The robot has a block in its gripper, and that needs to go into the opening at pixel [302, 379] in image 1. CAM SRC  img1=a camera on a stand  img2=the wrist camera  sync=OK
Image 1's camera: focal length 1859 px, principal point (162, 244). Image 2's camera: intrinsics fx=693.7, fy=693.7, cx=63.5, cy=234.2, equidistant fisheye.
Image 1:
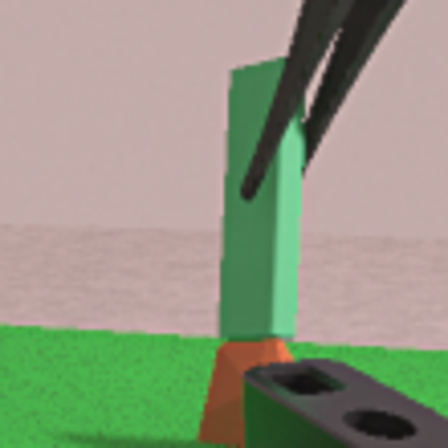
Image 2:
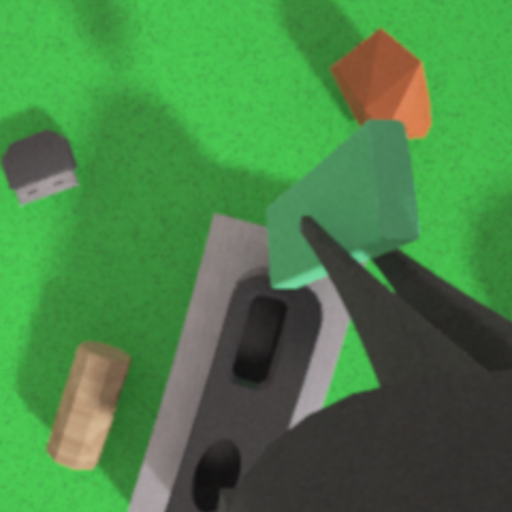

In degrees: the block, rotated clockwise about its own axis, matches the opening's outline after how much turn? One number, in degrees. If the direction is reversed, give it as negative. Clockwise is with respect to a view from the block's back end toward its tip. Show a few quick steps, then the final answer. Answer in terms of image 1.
Across its tip, its midline runs from (243, 337) to (267, 340)
Matched to the opening, that would run from (241, 338) to (269, 340)
So it's rolled about 17° counterclockwise
So: 17
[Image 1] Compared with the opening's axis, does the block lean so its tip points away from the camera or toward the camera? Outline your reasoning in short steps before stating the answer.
If it were straight, the block would be seen about 77° from end-on
It's seen about 95° from end-on
Its back end leans 95 - 77 = 18° away from the camera, so its tip points toward the camera
So: toward
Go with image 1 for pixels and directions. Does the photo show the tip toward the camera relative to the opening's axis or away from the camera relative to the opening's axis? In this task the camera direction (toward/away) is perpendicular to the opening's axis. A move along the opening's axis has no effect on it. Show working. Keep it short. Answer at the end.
Tip at (255, 339), opening at (302, 379)
Gap along the axis ≈ 4.9 mm
Pushed straight in, it lands at (256, 355)
Its miss has a component of 25.4 px away from the camera
Scale that way ≈ 0.84 px/mm
Offset = 25.4 / 0.84 = 30.2 mm
So: away
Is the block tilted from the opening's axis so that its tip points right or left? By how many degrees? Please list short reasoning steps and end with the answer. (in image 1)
Tip at (255, 339)
50 mm back along its center line: (262, 176)
If it were straight, that would be at (248, 175)
The difference has a component of 13.4 px right
At about 3.32 px/mm, that's 13.4 / 3.32 = 4.0 mm
Its back end leans asin(4.0 / 50) = 5° that way, so its tip points left
So: left, 5°
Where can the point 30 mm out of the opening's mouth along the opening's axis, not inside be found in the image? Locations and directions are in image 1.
(298, 276)
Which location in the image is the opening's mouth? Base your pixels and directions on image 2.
(259, 340)
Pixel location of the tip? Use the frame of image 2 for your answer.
(282, 246)
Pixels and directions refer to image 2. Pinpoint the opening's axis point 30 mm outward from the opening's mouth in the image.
(260, 358)
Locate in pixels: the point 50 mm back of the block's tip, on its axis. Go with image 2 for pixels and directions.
(337, 213)
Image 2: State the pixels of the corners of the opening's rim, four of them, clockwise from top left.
(253, 293), (290, 303), (265, 387), (229, 377)
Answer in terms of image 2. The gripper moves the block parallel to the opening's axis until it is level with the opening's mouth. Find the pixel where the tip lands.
(282, 246)
